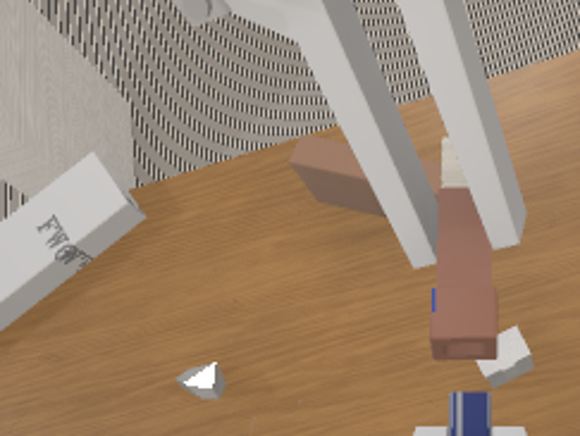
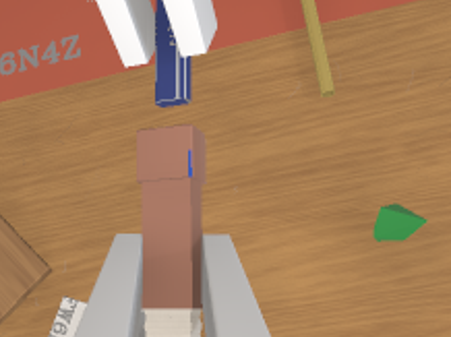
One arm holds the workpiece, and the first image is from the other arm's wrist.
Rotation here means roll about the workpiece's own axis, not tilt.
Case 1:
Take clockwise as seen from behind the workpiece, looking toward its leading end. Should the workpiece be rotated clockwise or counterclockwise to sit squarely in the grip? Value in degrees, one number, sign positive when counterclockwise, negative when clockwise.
-21
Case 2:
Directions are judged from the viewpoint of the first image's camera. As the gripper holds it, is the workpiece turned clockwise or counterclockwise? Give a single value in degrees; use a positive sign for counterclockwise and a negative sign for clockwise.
-21
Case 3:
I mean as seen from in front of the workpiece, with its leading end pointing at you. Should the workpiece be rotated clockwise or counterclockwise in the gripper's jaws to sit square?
counterclockwise
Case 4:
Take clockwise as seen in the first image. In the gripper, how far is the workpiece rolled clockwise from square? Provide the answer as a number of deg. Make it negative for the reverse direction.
21
